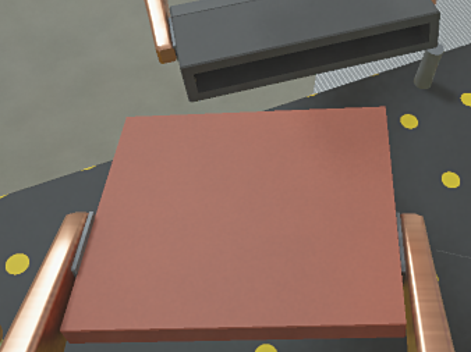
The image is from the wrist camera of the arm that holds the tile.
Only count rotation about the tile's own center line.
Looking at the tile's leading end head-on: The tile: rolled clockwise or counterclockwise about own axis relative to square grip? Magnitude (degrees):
Clockwise, 3 deg
